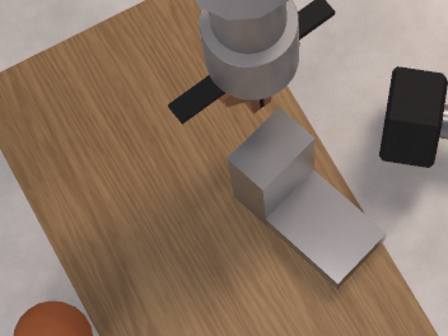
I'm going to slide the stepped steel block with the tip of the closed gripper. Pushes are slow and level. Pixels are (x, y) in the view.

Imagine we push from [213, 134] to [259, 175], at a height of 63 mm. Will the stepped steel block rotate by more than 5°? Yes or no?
Yes
